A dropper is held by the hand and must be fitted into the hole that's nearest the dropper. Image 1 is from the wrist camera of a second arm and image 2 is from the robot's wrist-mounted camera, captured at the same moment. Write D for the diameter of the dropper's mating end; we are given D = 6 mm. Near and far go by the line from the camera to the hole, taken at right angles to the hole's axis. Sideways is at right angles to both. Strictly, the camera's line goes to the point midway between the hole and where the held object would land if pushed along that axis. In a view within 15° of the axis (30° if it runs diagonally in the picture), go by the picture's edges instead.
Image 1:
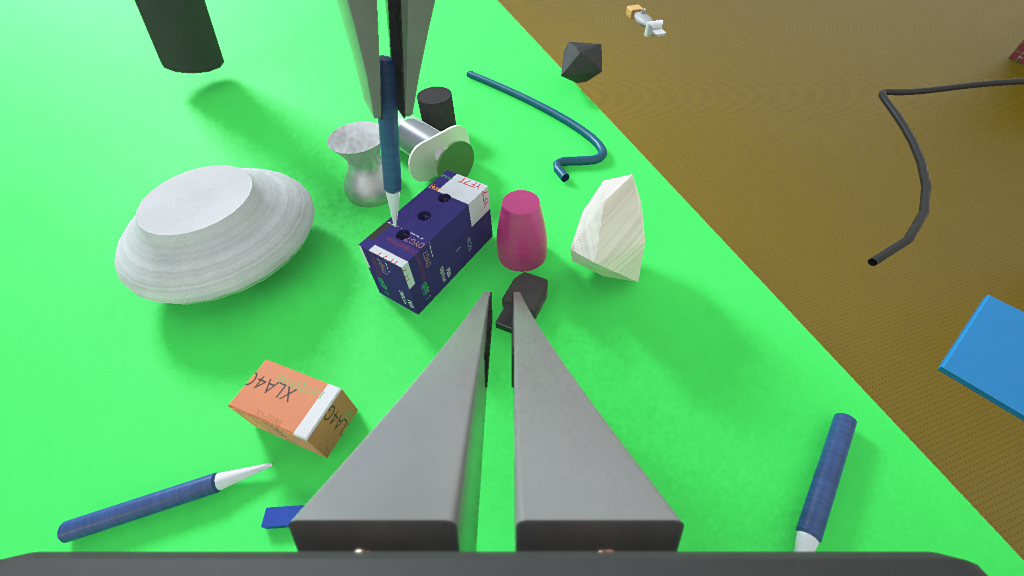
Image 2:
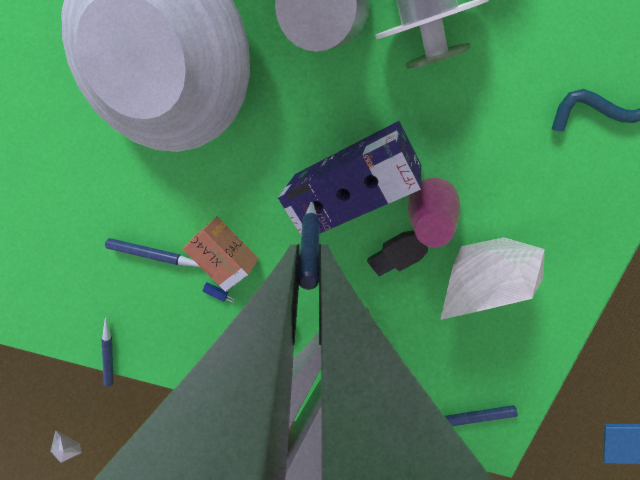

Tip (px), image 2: [311, 203]
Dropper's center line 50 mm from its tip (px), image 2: [309, 255]
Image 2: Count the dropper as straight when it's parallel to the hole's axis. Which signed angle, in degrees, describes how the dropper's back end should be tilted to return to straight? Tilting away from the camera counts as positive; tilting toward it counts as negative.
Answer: +6°
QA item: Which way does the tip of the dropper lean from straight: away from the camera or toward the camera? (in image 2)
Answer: The tip leans 6° away from the camera.
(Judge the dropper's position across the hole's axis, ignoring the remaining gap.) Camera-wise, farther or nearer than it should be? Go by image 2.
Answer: Nearer
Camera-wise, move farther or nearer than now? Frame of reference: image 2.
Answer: Farther
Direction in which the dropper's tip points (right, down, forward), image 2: [0.00, -0.45, 0.89]
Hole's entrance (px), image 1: [402, 234]
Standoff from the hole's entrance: 3.1 mm
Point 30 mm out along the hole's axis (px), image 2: [301, 236]
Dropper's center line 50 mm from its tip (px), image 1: [387, 113]
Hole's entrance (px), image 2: [316, 207]
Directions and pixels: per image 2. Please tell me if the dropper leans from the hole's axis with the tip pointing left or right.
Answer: Left
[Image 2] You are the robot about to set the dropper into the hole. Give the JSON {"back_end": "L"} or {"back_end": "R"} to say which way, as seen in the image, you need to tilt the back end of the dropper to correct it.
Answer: {"back_end": "L"}
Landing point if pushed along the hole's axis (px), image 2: [313, 200]
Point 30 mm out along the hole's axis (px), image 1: [384, 178]
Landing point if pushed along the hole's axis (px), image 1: [396, 231]
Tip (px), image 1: [395, 225]
